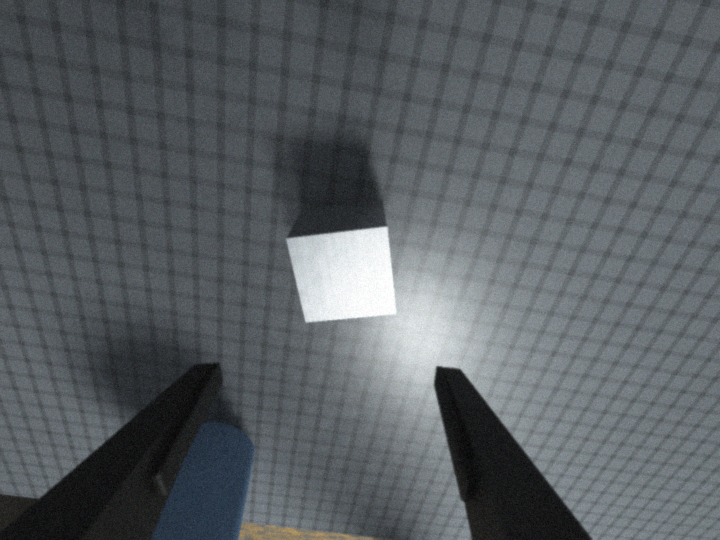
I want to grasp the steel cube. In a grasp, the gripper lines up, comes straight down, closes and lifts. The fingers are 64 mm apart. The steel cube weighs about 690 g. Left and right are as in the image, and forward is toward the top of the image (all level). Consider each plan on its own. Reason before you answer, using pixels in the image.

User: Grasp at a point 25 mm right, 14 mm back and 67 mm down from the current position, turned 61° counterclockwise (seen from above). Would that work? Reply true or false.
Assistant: Open fingertips: (361, 343) and (432, 245)
Their height above the table: 41 mm
Way in: clear.
The fingers overlap it by 4 mm from their tips.
They meet a corner or a slope.
That's too steep for friction to hold.
Answer: false

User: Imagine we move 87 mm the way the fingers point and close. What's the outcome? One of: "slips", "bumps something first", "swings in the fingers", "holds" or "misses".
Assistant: Open fingertips: (282, 255) and (405, 257)
Their height above the table: 21 mm
Way in: clear.
The fingers overlap it by 24 mm from their tips.
Width at the pads: 45 mm
Once gripped, the pads press on it about 5° from head-on.
Weight: about 690 g
Center of mass: (346, 258), 1 mm horizontally from the middle of where it's gripped
The pads can hold that.
Answer: holds

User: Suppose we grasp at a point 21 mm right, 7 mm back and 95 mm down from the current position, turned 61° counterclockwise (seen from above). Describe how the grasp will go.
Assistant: Open fingertips: (353, 305) and (414, 214)
Their height above the table: 13 mm
Way in: clear.
The fingers overlap it by 31 mm from their tips.
They meet a corner or a slope.
That's too steep for friction to hold.
Answer: It slips out as the fingers close.

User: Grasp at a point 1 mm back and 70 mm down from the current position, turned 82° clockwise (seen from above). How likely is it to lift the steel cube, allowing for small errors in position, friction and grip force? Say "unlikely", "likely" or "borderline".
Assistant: Open fingertips: (330, 207) and (351, 326)
Their height above the table: 38 mm
Way in: clear.
The fingers overlap it by 7 mm from their tips.
Width at the pads: 44 mm
Once gripped, the pads press on it head-on.
Weight: about 690 g
Center of mass: (346, 258), 2 mm horizontally from the middle of where it's gripped
The pads can hold that.
Answer: likely

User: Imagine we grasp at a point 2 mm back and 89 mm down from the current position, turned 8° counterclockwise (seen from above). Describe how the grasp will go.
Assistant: Open fingertips: (285, 264) and (404, 249)
Their height above the table: 19 mm
Way in: clear.
The fingers overlap it by 26 mm from their tips.
Width at the pads: 44 mm
Once gripped, the pads press on it head-on.
Weight: about 690 g
Center of mass: (346, 258), 1 mm horizontally from the middle of where it's gripped
The pads can hold that.
Answer: It's held firmly, and lifts cleanly.
